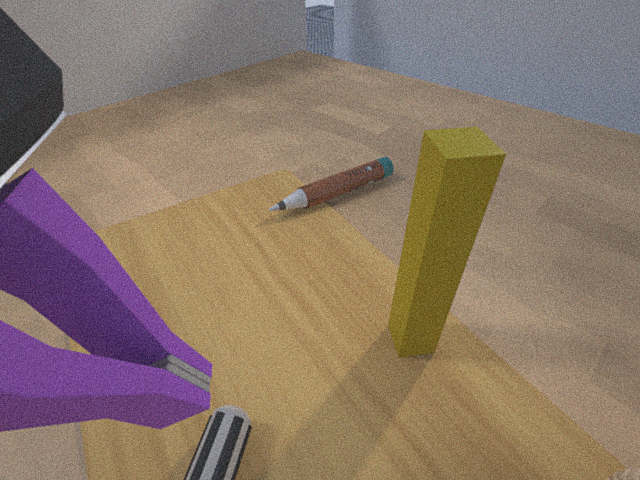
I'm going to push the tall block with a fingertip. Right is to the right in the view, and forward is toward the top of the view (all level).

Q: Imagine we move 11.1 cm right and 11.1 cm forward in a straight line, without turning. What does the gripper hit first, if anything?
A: The tall block
